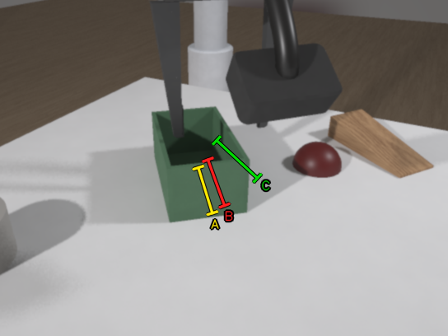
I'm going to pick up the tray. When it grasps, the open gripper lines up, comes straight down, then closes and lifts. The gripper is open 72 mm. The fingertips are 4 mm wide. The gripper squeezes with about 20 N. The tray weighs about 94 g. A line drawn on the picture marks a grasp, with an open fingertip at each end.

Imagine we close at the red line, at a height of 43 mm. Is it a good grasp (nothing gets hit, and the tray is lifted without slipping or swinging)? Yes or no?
Yes
